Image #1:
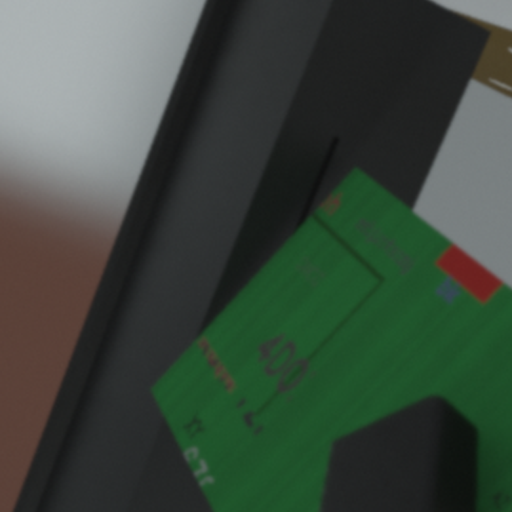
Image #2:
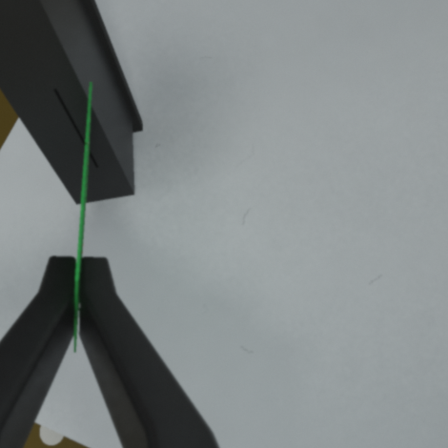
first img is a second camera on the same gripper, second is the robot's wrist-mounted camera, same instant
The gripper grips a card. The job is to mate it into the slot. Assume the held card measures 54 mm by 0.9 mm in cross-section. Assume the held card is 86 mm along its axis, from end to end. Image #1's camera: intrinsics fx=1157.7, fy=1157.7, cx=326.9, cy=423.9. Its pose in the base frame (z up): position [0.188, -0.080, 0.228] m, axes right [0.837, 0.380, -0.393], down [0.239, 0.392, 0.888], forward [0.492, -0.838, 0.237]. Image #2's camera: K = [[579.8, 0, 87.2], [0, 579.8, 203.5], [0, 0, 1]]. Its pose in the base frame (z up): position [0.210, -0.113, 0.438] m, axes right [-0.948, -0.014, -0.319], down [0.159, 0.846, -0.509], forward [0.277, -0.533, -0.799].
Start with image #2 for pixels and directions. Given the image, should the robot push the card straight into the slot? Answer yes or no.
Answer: No. Swing the card's back end 2.3° right and 4.5° to the far side, pivoting on its leading end. Roll it 20.1° counterclockwise, as seen from its back end. Shift the card 4.5 mm left and 3.3 mm to the far side. Then guide it straight in.
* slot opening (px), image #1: (278, 278)
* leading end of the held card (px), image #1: (253, 281)
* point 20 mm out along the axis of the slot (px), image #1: (319, 312)
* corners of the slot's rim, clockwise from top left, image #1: (331, 141), (337, 143), (227, 406), (221, 405)
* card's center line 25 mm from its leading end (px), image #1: (300, 338)
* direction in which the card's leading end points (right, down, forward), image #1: [-0.35, -0.47, 0.81]
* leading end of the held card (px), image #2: (88, 131)
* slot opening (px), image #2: (78, 131)
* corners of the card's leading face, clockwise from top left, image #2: (89, 84), (92, 84), (88, 170), (86, 170)
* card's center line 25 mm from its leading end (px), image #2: (85, 177)
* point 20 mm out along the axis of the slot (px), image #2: (77, 170)
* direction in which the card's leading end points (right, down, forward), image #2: [0.05, -0.80, 0.60]
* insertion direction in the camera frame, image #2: [0.01, -0.85, 0.53]
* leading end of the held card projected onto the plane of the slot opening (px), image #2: (88, 126)
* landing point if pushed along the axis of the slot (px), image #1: (249, 277)
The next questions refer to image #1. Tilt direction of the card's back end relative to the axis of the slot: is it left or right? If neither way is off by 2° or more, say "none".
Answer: none
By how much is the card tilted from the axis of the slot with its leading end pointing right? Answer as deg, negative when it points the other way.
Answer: 1.5
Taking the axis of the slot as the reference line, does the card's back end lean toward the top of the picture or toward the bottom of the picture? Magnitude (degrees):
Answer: 4.7° down
